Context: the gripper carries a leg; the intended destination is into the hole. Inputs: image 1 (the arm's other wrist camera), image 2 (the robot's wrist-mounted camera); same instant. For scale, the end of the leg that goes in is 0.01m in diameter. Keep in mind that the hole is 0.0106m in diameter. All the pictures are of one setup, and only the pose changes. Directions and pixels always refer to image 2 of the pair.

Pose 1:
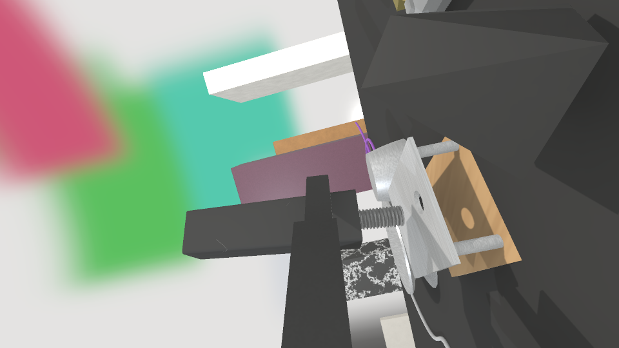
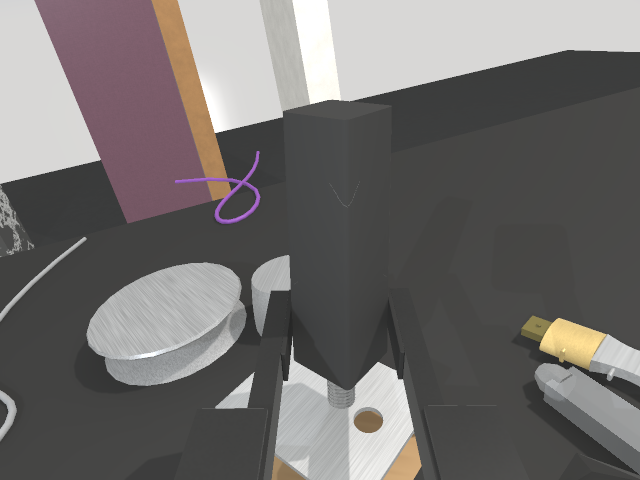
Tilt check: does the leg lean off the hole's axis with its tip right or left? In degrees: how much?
Left, 4°
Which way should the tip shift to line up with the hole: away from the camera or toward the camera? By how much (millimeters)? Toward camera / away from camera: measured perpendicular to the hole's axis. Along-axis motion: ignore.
Toward, 4.6 mm
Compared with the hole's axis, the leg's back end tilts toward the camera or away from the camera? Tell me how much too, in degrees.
Away, 4°
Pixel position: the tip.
[341, 398]
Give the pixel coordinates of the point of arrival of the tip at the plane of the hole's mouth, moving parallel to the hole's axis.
[342, 410]
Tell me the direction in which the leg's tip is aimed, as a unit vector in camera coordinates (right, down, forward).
[0.03, 0.89, 0.46]
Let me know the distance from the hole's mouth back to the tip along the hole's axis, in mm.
6.4 mm

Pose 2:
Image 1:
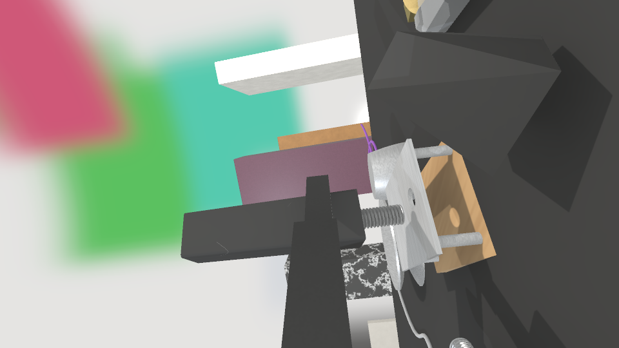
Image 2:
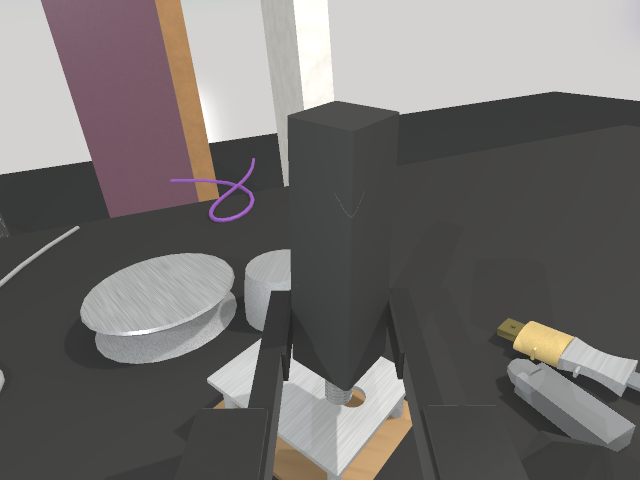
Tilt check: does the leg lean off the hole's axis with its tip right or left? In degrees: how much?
Left, 1°
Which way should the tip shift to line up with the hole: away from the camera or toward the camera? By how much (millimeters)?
Away, 4.8 mm
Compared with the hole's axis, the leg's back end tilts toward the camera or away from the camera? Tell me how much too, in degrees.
Toward, 2°
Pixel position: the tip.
[338, 394]
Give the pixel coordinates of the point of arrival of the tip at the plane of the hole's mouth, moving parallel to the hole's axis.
[338, 406]
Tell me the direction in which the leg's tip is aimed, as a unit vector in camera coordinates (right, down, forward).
[0.01, 0.86, 0.51]
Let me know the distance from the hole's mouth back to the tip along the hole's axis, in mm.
6.1 mm
